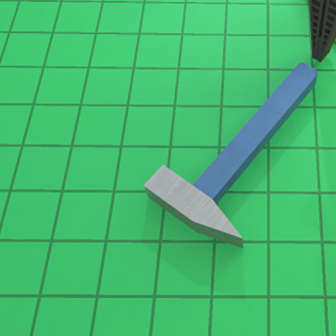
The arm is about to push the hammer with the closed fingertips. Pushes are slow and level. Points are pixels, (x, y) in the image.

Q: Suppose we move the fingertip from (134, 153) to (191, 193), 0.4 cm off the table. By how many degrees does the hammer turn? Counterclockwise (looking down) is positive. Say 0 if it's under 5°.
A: 0
